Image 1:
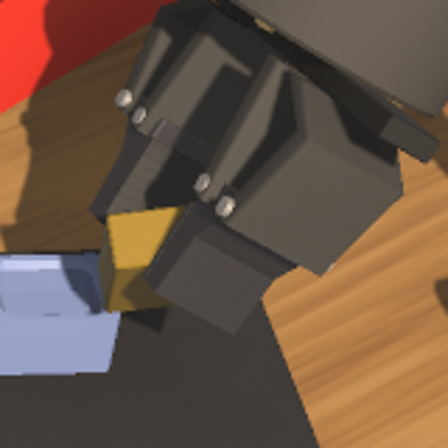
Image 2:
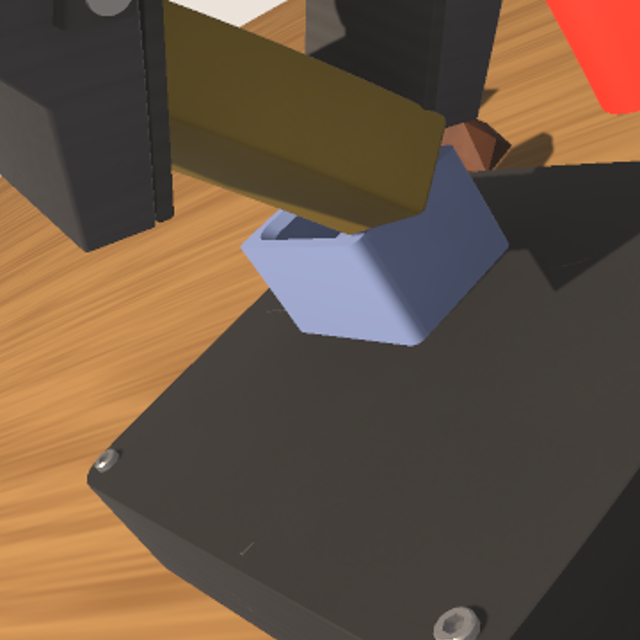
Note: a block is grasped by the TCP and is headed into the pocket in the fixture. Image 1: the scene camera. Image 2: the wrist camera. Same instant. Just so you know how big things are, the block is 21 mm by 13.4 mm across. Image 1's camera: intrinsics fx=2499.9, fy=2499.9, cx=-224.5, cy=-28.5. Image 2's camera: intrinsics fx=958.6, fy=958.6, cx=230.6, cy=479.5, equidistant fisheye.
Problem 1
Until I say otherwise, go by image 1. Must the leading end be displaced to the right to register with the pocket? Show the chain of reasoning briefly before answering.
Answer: Leading end at (142, 283), pocket at (49, 287)
Gap along the axis ≈ 5.1 mm
Pushed straight in, it lands at (139, 298)
Its miss has a component of 90.4 px to the right
Scale that way ≈ 4.03 px/mm
Offset = 90.4 / 4.03 = 22.4 mm
=> No
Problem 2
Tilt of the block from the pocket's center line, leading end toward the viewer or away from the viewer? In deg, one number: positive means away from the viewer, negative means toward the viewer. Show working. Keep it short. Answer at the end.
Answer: If it were straight, the block would be seen about 49° from end-on
It's seen about 16° from end-on
Its top leans 49 - 16 = 33° toward the viewer, so its leading end points away from the viewer
=> 33
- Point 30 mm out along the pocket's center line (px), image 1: (66, 196)
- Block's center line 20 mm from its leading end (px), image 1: (148, 261)
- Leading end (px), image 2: (396, 179)
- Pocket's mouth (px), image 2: (341, 197)
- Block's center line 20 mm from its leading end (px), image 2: (257, 123)
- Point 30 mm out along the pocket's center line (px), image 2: (229, 35)
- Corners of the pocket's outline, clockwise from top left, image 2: (263, 234), (331, 171), (426, 159), (353, 230)
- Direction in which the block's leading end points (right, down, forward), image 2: [0.91, 0.24, 0.34]
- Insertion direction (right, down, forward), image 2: [0.57, 0.68, 0.47]
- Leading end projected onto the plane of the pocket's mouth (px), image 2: (416, 210)
